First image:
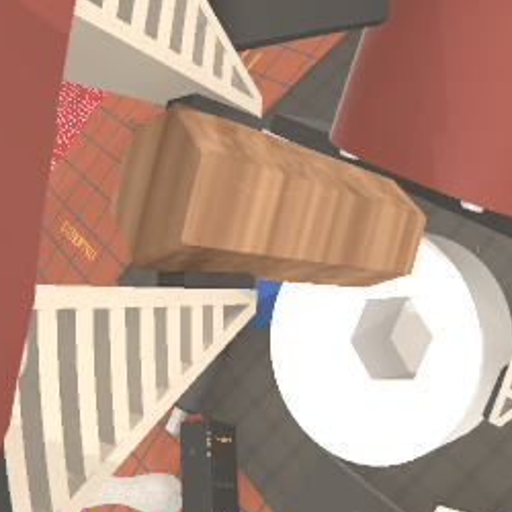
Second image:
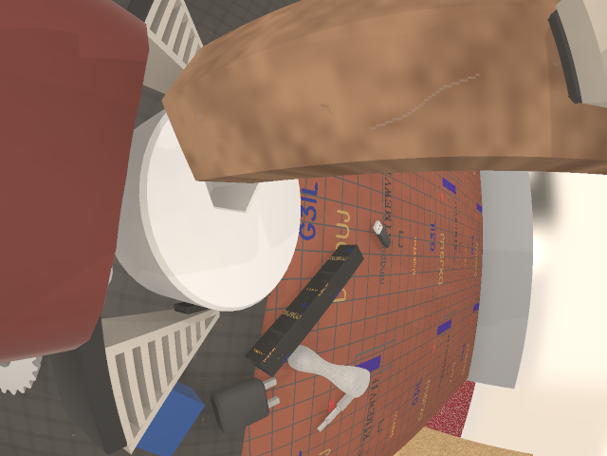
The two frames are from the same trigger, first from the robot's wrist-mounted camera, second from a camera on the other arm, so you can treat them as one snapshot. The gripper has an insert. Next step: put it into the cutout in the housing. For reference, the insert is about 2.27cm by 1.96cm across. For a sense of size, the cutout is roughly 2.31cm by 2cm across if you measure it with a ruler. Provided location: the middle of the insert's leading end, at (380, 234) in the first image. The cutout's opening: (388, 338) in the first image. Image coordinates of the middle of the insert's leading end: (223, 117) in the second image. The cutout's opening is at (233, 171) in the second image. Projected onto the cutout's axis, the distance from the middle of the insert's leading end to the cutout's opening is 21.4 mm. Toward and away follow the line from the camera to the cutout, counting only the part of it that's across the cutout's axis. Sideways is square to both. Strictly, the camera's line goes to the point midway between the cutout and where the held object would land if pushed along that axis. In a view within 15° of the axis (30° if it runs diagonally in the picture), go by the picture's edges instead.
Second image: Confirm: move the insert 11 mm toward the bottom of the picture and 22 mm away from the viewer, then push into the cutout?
Not yet. Tilt the insert's rear end 2.5 deg toward the top of the picture, pivoting on its tip. Roll it 9.1 deg clockwise, as seen from its rear end. Then make that move, and guide it straight in.
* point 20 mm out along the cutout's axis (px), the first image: (341, 342)
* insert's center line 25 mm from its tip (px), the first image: (300, 217)
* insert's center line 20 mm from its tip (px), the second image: (351, 84)
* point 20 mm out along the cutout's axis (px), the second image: (299, 158)
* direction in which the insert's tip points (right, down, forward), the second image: [-0.87, -0.02, 0.49]
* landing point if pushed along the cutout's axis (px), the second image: (152, 149)
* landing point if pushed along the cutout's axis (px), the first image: (426, 244)
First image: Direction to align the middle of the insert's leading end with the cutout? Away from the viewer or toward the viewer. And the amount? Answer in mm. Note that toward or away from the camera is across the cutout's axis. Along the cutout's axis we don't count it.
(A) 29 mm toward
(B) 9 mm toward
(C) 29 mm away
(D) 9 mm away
D
